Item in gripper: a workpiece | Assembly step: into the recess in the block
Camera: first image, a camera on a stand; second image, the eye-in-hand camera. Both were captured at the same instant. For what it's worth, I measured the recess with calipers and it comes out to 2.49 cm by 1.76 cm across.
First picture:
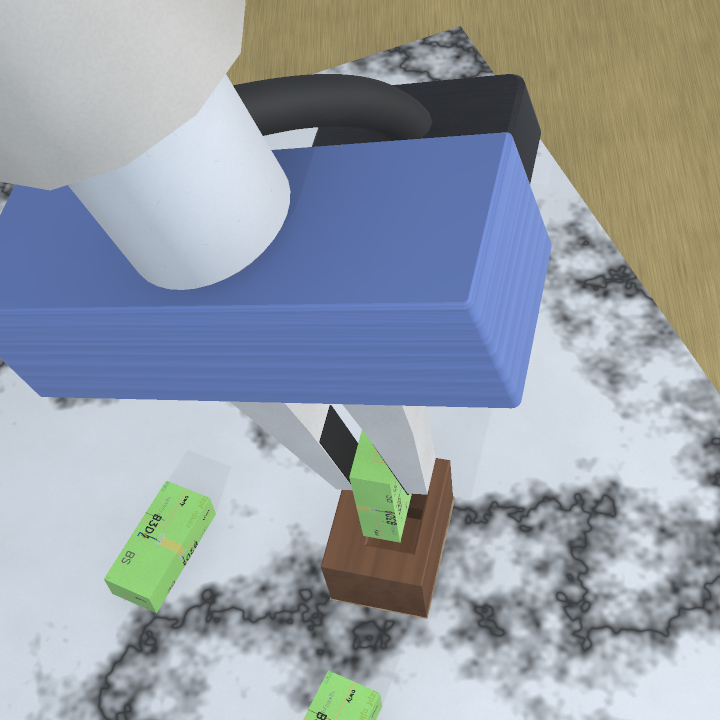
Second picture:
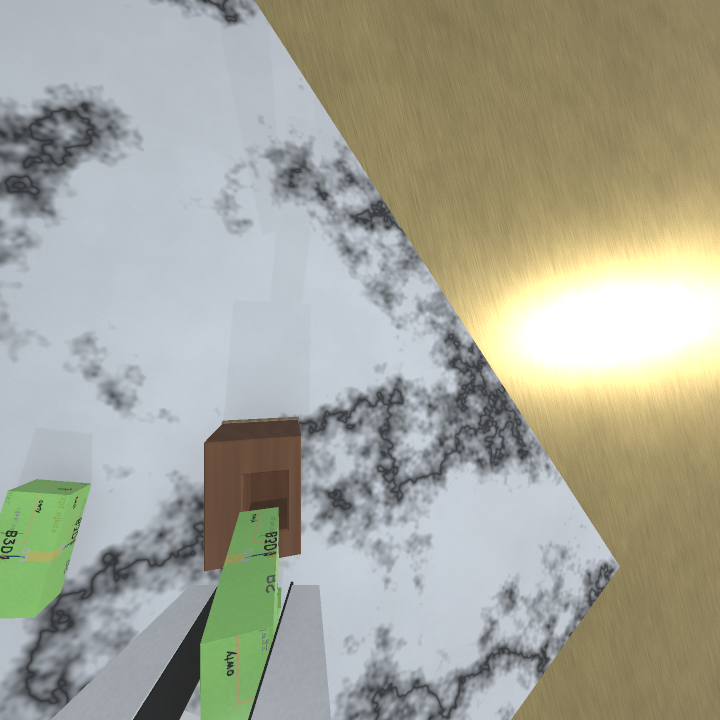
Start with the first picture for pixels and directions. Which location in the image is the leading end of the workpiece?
(388, 512)
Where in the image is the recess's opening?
(397, 517)
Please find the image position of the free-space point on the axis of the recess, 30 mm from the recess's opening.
(390, 482)
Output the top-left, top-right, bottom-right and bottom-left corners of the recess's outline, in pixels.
(381, 483), (427, 491), (413, 552), (366, 543)
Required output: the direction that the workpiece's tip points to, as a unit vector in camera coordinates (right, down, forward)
[0.10, 0.52, 0.85]
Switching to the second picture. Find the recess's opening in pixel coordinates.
(265, 503)
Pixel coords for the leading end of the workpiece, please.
(259, 537)
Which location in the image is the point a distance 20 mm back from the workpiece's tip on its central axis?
(253, 580)
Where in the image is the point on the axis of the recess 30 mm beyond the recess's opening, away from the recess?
(258, 551)
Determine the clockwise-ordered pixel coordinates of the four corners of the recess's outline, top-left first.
(243, 475), (287, 471), (287, 529), (242, 536)
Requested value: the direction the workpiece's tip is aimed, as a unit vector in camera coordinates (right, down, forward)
[-0.26, 0.00, 0.97]
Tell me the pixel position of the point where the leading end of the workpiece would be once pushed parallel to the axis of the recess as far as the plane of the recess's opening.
(262, 515)
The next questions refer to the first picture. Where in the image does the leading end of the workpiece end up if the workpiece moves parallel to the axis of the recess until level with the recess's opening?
(391, 529)
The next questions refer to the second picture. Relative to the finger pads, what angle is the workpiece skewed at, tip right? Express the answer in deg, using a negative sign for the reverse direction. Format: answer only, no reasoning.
-15
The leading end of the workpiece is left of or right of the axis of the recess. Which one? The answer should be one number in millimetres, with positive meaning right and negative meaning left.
-0.4
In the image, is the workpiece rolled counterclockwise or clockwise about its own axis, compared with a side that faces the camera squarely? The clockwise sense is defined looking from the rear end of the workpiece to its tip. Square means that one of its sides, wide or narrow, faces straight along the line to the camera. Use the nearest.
counterclockwise
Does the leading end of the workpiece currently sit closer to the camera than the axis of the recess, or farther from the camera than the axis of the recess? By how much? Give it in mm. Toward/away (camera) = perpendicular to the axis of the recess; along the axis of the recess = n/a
5.2 mm farther
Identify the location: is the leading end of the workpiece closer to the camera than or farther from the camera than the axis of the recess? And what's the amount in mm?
5.2 mm farther
